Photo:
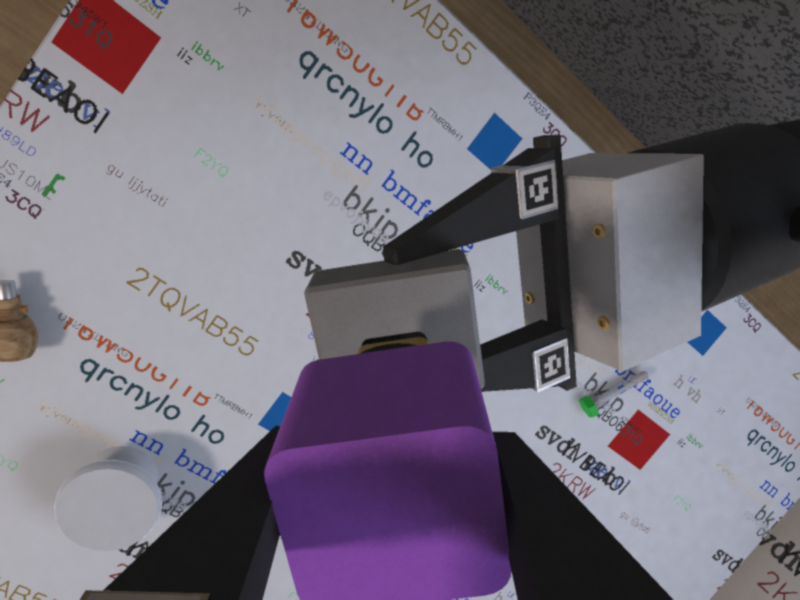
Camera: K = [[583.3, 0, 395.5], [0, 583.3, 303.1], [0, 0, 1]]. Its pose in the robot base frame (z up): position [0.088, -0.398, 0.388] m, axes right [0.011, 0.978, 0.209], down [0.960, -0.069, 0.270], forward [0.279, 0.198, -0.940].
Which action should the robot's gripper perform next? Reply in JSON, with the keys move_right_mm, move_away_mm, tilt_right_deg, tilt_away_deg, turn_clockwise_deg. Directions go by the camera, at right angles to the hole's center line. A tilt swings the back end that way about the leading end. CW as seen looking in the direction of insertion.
{"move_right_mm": 0.0, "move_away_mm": 6.4, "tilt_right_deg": 0, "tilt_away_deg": 0, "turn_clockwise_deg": 0}
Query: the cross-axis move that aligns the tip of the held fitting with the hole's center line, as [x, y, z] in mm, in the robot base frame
[6.3, -0.1, -0.4]
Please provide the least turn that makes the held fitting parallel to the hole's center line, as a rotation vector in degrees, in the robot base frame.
[0, 0, 0]
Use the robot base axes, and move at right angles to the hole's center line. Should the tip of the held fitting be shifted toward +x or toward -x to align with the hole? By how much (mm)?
6 mm +x
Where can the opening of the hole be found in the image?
[396, 357]
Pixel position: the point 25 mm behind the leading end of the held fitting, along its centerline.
[394, 410]
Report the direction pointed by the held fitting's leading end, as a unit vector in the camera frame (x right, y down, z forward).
[0.01, -0.34, 0.94]
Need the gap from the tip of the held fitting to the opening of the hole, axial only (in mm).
18
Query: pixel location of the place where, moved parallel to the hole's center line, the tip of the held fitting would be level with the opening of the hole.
[396, 339]
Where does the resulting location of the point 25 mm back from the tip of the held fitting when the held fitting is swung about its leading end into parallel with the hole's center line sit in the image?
[394, 410]
